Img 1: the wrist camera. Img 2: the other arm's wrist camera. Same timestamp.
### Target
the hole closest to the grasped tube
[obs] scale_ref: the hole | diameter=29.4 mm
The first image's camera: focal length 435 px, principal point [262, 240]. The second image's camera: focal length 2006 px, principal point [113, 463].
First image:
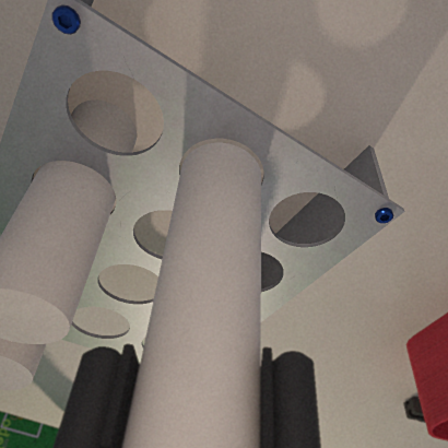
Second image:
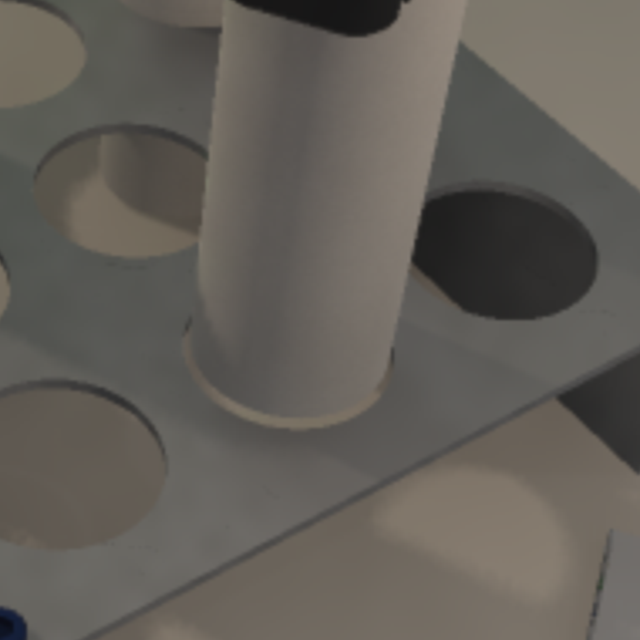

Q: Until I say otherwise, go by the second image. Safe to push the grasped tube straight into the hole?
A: Yes. It's lined up and straight, so guide it straight in.
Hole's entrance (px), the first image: [221, 174]
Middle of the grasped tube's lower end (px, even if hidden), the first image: [221, 174]
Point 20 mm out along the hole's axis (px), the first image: [217, 214]
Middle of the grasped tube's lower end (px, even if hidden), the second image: [288, 348]
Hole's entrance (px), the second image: [288, 349]
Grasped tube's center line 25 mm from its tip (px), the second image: [310, 215]
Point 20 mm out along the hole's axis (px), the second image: [305, 244]
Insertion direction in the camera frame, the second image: [-0.04, 0.64, 0.76]
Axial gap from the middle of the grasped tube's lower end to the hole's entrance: 0.1 mm
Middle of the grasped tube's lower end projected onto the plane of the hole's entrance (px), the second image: [288, 349]
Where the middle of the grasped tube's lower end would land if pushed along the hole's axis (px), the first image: [221, 174]
